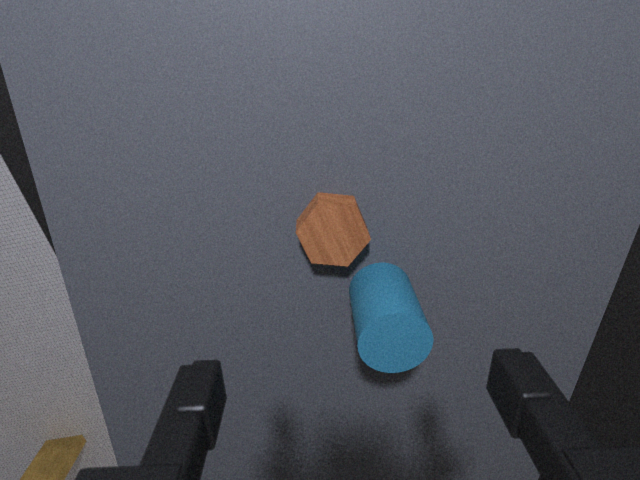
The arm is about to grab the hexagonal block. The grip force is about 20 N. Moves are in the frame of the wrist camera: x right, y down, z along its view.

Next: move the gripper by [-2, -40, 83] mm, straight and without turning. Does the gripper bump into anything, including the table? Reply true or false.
false

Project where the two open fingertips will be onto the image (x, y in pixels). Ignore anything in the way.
[260, 241] and [414, 236]

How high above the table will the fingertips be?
58 mm

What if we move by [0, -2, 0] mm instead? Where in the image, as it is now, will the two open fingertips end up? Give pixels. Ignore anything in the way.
[224, 373] and [488, 363]

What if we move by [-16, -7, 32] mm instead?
[202, 331] and [410, 323]
